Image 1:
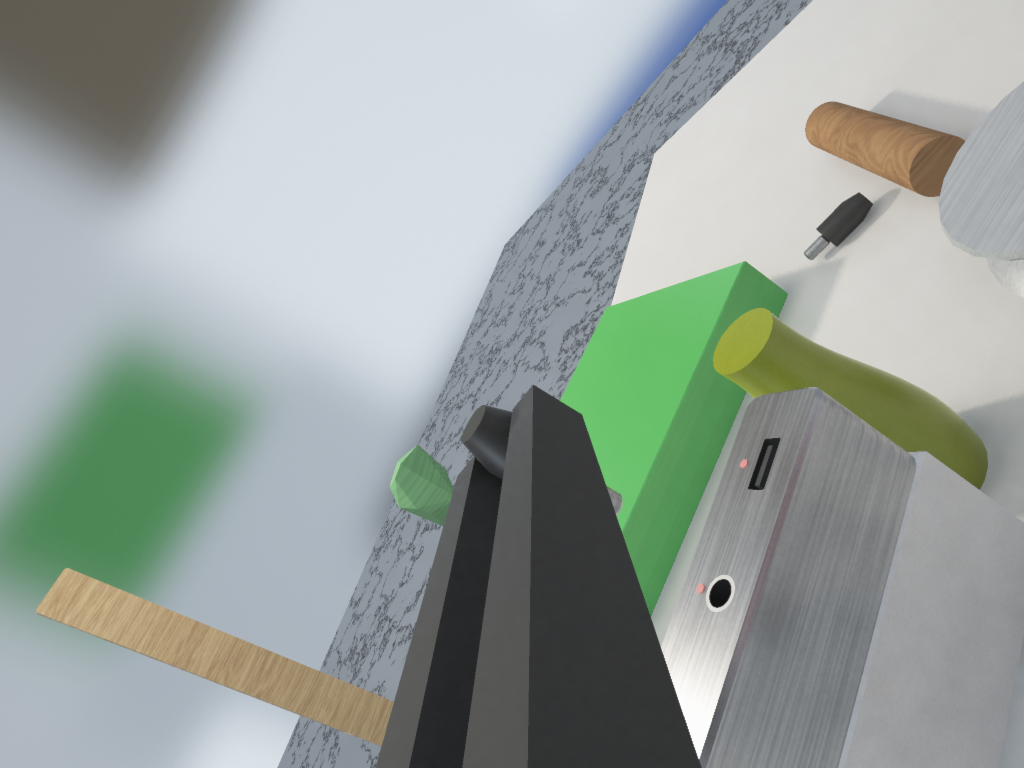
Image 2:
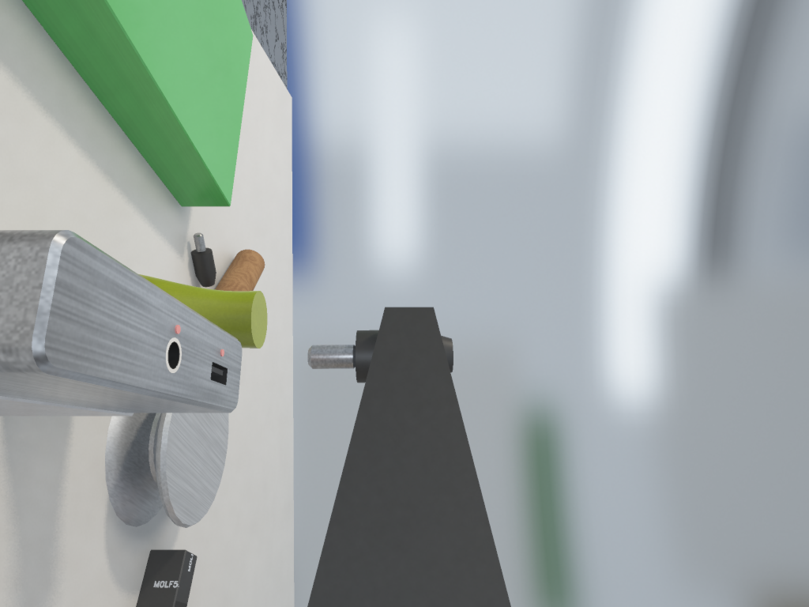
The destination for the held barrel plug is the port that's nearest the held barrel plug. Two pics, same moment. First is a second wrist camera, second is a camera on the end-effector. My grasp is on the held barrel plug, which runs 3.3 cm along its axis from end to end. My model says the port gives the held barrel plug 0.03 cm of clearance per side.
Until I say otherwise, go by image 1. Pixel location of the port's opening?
(720, 593)
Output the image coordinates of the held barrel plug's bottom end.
(616, 508)
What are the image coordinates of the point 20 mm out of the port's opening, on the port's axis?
(644, 550)
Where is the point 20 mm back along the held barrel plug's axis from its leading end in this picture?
(530, 457)
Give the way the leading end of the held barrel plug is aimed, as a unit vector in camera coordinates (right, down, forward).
[0.82, 0.51, 0.27]
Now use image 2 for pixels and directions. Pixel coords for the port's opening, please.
(173, 355)
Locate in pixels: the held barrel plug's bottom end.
(309, 356)
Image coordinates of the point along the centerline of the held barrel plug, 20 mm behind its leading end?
(396, 355)
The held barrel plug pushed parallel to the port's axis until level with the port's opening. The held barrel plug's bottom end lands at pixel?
(182, 356)
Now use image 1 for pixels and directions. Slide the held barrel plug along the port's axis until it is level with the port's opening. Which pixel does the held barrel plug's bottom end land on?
(726, 571)
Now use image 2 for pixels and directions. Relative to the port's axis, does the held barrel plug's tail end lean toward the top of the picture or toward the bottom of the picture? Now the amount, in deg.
1° up
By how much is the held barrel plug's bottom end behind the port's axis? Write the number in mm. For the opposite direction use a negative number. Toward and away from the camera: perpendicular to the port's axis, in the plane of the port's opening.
4.7
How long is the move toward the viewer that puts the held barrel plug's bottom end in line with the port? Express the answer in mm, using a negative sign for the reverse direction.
4.7
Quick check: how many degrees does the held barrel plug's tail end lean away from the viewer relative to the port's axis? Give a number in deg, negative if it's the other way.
1
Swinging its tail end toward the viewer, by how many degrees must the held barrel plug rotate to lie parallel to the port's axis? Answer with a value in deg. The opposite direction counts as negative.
1
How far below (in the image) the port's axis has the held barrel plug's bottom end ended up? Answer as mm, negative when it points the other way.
0.4
